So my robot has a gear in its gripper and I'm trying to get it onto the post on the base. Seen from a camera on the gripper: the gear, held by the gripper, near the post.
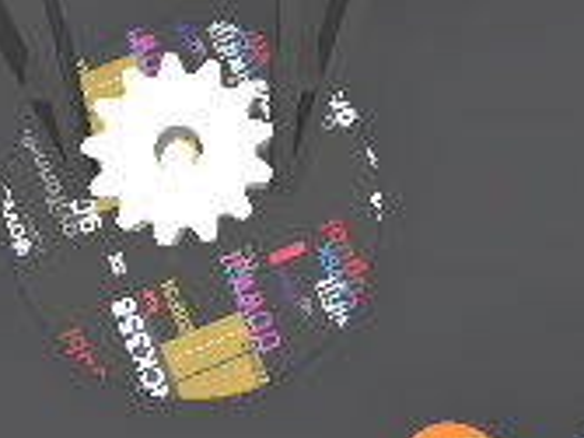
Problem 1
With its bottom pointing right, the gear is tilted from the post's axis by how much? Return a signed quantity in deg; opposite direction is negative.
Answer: 0

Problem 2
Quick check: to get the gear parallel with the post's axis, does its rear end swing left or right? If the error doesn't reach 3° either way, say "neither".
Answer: neither
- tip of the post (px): (177, 157)
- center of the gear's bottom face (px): (184, 159)
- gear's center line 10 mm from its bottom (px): (180, 152)
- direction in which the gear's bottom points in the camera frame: [0.01, 0.09, 1.00]
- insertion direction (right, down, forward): [0.02, 0.07, 1.00]

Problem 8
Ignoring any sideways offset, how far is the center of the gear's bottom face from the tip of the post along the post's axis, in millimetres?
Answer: Hard to tell from nearly end-on: about 0 to 16 mm. A side view would help.
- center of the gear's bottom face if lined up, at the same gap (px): (175, 155)
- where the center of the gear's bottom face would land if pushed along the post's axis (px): (186, 160)
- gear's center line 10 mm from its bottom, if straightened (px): (180, 154)
